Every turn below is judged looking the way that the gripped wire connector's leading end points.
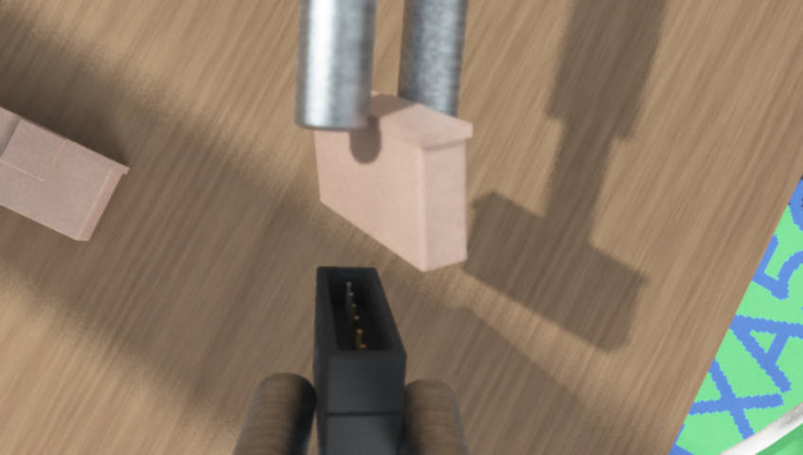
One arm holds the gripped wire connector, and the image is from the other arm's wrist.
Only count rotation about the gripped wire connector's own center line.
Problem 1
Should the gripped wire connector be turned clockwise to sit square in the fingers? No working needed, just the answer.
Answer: no
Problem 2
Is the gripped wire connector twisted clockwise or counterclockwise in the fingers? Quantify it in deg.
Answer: 24.3 degrees clockwise
